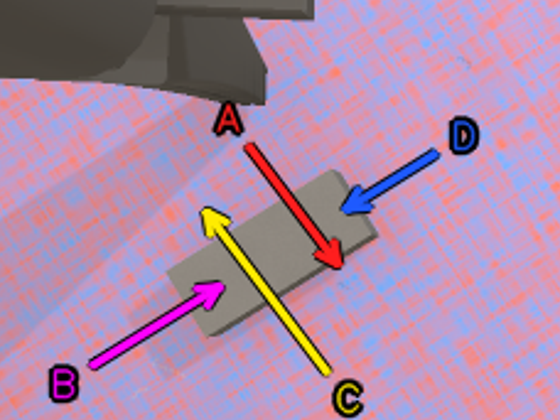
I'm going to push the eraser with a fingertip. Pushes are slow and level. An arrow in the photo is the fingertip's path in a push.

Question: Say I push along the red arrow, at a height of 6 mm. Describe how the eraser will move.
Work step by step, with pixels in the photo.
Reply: The push goes from (249, 146) to (337, 264).
In the photo, it goes mostly down.
The center of mass is at (274, 253).
The push's line passes right of the center of mass.
Pushing down, right of the center of mass, turns it clockwise.
Answer: It slides, and turns clockwise by about 50° (seen from above).
